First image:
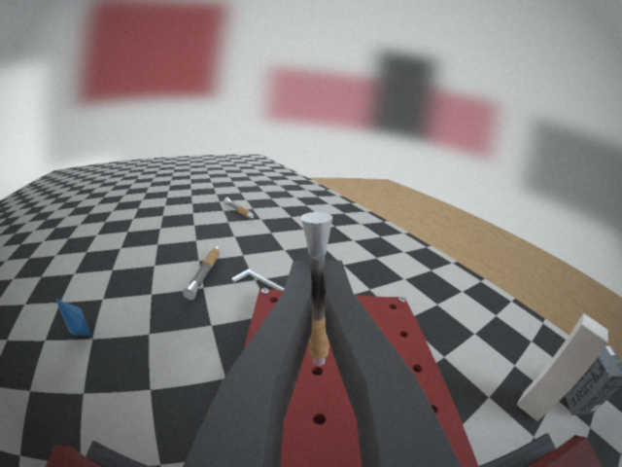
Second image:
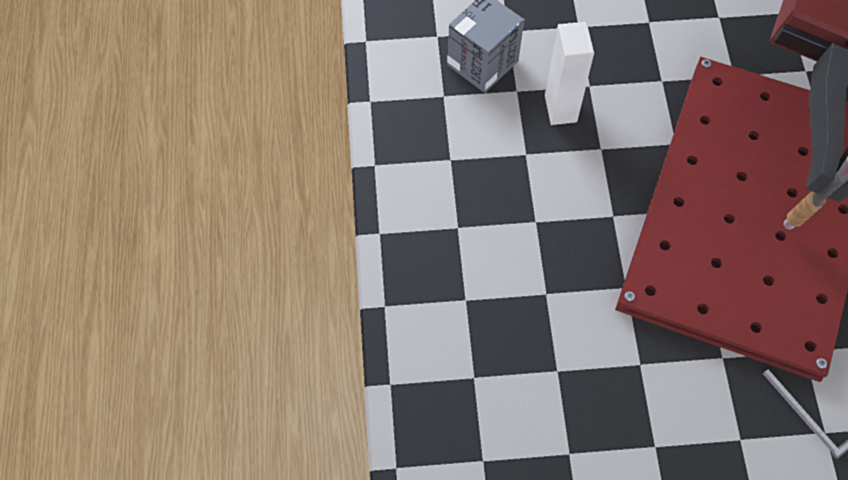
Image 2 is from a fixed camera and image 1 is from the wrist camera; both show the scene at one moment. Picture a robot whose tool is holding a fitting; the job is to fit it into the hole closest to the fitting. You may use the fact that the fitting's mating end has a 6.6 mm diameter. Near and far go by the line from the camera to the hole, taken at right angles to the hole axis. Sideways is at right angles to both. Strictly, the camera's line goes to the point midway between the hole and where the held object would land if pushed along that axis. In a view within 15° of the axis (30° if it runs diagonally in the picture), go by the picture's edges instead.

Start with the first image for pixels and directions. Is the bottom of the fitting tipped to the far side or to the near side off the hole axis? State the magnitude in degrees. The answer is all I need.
1.2° to the far side

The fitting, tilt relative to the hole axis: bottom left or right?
Right

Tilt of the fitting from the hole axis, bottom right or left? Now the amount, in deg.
7.2° right
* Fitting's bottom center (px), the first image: (319, 361)
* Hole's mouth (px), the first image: (317, 370)
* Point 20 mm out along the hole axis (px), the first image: (321, 350)
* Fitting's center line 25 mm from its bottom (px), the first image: (318, 332)
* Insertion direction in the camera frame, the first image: [-0.11, 0.91, 0.39]
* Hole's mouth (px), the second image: (780, 235)
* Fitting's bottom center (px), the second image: (788, 224)
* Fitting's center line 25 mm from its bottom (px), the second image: (806, 208)
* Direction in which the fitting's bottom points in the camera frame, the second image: [-0.12, 0.39, 0.92]
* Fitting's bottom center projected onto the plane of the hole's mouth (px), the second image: (782, 233)
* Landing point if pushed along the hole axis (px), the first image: (316, 373)

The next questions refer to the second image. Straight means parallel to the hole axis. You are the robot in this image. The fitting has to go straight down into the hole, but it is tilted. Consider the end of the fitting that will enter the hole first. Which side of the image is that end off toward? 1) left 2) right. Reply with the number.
1

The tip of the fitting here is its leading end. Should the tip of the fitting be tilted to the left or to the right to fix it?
The tip should be tilted to the right.
